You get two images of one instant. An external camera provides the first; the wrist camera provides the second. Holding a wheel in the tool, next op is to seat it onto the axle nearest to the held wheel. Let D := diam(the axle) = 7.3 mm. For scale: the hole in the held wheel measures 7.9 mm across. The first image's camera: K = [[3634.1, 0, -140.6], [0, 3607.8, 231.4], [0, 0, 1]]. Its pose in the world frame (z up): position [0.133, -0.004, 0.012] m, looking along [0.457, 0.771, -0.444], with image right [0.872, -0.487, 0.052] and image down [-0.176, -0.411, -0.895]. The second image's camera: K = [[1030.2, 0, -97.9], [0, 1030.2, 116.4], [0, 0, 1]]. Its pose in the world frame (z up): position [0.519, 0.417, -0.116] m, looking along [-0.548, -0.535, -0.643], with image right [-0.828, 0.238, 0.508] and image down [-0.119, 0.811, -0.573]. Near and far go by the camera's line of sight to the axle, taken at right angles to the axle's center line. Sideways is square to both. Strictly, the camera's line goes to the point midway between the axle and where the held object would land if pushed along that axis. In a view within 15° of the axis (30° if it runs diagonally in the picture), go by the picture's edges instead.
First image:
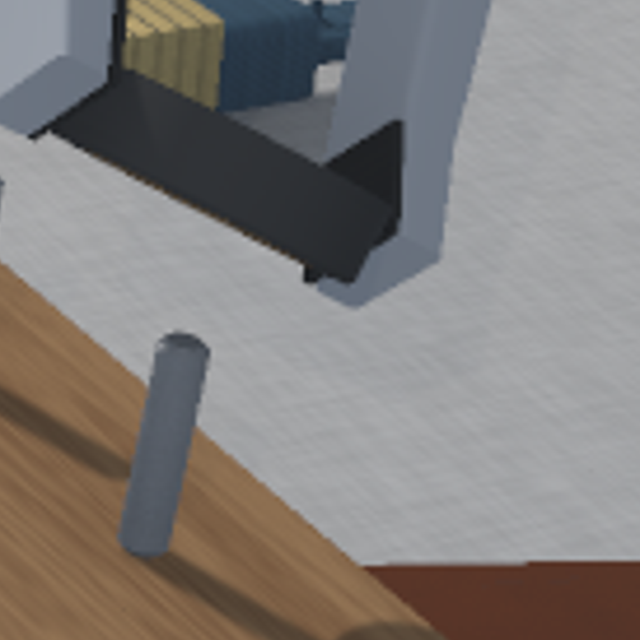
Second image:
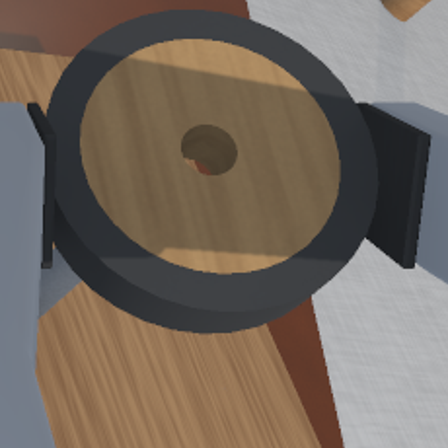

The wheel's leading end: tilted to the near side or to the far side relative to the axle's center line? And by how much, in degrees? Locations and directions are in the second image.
27 degrees to the far side

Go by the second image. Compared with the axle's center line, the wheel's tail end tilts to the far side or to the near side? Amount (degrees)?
27 degrees to the near side

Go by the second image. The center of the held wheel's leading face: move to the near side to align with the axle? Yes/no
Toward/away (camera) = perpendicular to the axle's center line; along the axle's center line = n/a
no

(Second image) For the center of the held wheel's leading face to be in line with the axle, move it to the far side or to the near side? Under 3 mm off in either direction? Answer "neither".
neither

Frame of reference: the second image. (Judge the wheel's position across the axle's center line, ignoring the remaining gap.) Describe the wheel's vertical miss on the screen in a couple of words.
Too far down

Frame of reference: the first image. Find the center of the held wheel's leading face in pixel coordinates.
[196, 207]

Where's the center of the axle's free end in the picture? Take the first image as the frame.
[185, 340]

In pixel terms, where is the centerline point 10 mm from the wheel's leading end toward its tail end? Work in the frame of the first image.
[230, 142]

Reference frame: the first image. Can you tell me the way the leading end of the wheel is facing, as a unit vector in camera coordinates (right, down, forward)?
[-0.46, 0.89, 0.03]

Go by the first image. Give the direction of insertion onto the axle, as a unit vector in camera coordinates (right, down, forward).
[-0.15, 0.91, 0.39]

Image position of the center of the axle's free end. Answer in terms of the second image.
[114, 221]

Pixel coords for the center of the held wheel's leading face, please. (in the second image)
[188, 182]

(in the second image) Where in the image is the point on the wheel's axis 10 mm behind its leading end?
[205, 155]

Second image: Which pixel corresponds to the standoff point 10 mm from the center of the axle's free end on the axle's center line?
[149, 188]

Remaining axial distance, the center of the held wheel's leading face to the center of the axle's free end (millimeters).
18.1 mm

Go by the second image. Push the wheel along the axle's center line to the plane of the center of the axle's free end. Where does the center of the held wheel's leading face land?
[121, 242]

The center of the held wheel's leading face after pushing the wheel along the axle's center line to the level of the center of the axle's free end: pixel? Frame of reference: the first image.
[171, 327]
